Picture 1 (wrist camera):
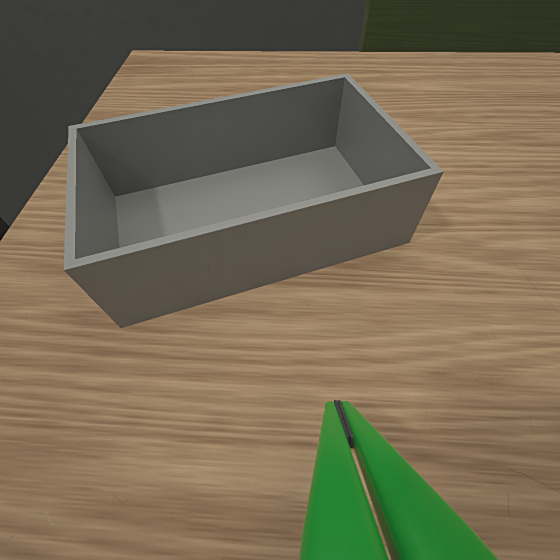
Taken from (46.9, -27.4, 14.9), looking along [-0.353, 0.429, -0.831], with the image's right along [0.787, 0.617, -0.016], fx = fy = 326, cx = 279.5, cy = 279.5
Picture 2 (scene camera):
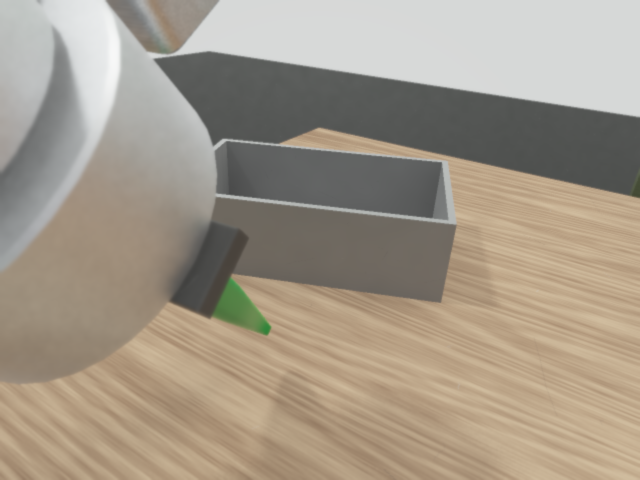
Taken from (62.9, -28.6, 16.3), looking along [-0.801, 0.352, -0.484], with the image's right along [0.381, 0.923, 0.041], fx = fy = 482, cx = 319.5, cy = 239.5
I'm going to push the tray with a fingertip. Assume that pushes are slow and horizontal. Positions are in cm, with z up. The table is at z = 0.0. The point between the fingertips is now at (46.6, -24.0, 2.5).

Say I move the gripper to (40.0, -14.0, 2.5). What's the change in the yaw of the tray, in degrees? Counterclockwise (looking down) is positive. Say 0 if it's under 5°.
21

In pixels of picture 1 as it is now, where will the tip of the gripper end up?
(333, 185)

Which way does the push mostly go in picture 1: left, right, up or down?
up

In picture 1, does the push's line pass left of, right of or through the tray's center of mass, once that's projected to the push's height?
Right of it

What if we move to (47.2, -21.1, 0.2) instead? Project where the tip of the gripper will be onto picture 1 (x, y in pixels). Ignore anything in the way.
(375, 371)

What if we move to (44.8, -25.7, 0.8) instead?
(272, 419)
